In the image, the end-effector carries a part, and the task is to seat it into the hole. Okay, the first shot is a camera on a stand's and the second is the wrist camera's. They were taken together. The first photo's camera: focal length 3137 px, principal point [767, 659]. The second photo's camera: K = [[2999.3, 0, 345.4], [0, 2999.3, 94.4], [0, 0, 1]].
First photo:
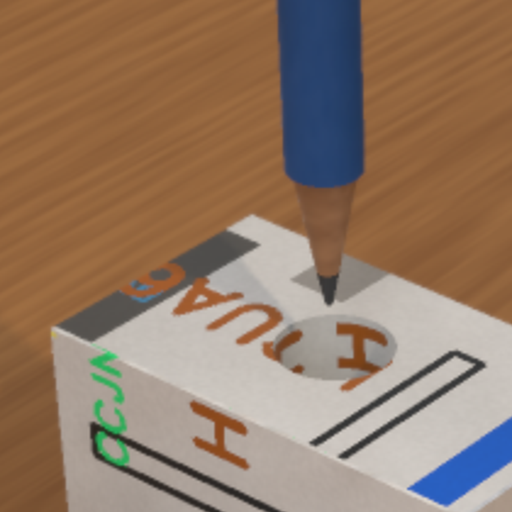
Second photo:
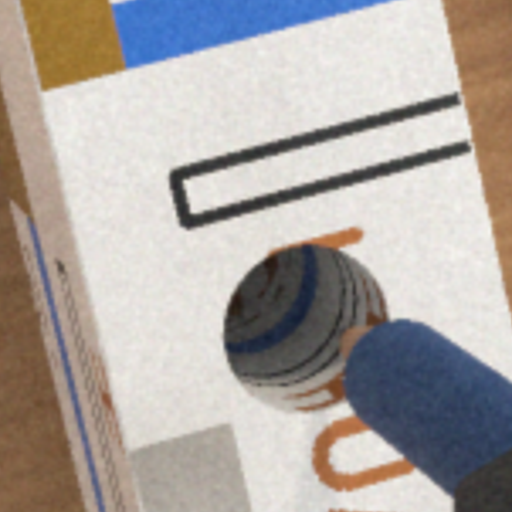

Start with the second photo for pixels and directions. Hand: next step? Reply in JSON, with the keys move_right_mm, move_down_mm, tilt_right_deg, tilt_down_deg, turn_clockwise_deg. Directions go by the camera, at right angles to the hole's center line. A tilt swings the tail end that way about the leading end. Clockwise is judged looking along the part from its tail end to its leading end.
{"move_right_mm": -1.3, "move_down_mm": 1.0, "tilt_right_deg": 0, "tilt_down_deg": 0, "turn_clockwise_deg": 0}
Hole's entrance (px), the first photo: [334, 346]
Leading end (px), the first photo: [329, 303]
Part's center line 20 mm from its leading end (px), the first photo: [323, 142]
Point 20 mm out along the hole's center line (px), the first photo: [329, 189]
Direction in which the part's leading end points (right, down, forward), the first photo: [-0.06, 0.79, 0.61]
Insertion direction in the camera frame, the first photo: [-0.05, 0.79, 0.61]
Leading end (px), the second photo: [342, 332]
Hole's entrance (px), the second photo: [306, 329]
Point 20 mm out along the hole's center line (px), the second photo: [371, 380]
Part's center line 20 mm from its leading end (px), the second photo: [411, 385]
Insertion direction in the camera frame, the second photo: [-0.25, -0.11, 0.96]
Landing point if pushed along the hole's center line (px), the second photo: [322, 317]
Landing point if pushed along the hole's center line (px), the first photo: [330, 354]
